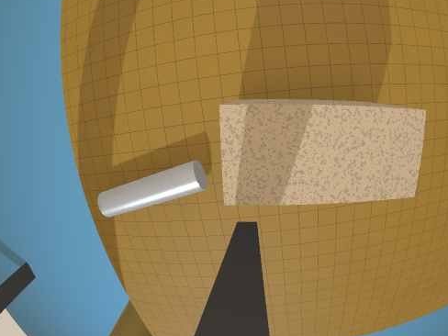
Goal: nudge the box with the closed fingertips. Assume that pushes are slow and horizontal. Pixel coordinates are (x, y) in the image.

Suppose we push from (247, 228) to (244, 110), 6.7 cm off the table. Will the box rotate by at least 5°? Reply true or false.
true
